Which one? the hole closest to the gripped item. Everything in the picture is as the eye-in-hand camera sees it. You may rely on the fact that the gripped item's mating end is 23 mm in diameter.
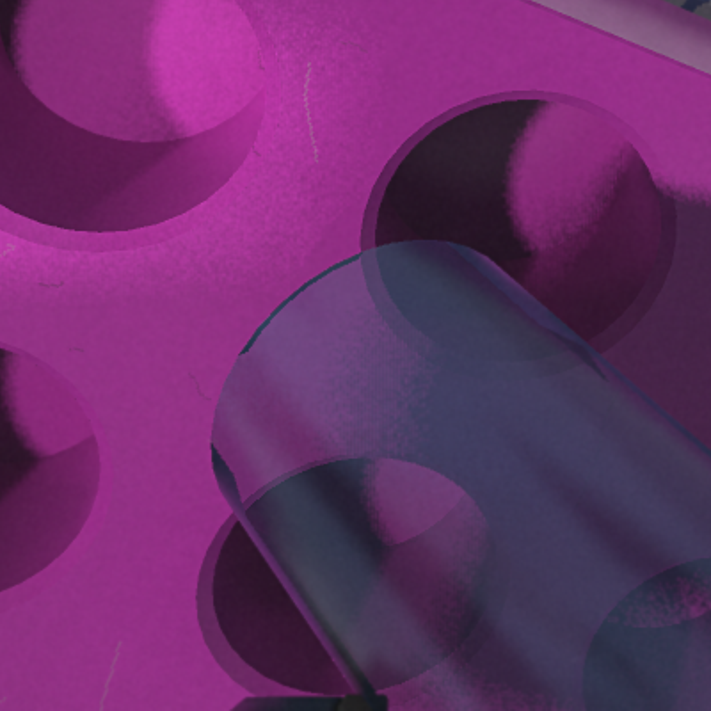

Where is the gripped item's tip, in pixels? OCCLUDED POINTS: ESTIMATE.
[374, 386]

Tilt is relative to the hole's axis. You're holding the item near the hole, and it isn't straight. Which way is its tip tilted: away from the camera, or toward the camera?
toward

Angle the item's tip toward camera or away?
away

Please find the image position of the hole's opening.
[523, 239]

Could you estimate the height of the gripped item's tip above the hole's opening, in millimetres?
21.7 mm

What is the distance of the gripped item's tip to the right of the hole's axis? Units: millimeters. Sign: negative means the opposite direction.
-12.1

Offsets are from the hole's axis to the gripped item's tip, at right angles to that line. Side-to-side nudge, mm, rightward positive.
12.1 mm

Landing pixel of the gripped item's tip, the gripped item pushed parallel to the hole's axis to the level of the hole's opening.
[376, 255]

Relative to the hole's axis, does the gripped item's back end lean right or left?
right

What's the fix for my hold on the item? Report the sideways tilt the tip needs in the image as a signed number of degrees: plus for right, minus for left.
25°

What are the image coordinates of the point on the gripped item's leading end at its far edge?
[380, 505]

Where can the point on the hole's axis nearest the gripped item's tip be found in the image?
[550, 362]

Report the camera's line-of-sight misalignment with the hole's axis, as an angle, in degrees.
24 degrees
